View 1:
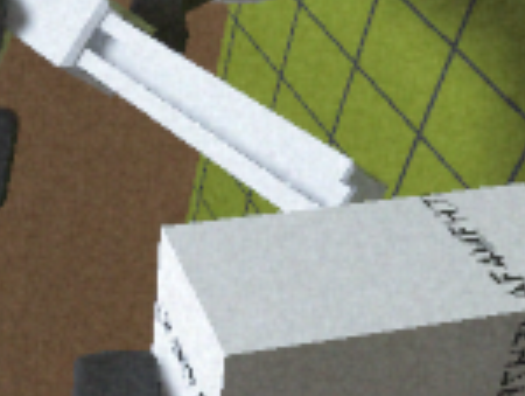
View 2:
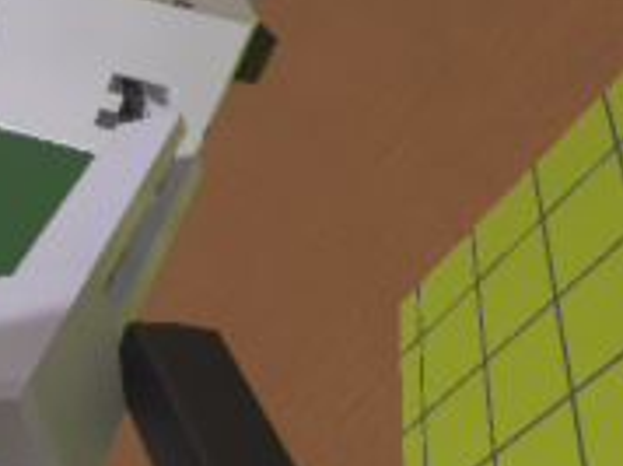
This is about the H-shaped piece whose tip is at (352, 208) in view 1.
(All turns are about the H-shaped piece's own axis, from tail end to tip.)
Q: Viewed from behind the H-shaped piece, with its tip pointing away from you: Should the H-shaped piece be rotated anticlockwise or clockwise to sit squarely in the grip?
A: Clockwise
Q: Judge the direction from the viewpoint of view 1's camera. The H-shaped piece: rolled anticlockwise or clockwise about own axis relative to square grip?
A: Clockwise
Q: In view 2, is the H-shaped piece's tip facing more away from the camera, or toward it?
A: Away
